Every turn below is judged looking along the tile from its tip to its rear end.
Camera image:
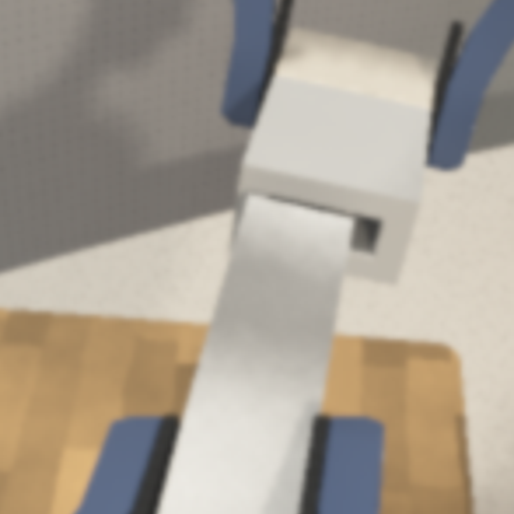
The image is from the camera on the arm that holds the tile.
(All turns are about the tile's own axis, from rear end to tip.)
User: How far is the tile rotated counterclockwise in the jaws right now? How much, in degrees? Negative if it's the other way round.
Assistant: 16
